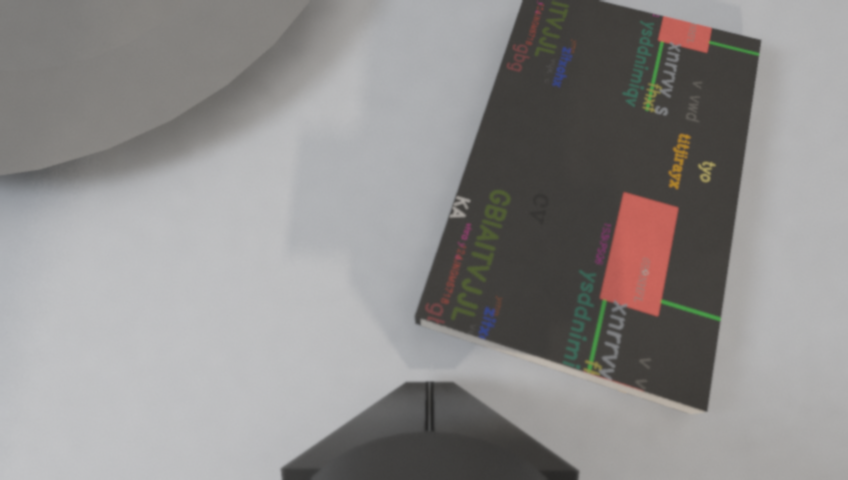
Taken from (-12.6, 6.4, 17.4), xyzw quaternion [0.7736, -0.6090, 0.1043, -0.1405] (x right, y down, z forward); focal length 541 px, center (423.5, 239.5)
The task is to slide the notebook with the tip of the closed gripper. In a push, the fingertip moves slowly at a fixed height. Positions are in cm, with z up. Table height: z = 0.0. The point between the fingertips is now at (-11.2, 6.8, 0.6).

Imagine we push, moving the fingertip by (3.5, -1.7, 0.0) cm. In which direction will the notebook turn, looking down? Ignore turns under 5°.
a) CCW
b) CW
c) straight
c
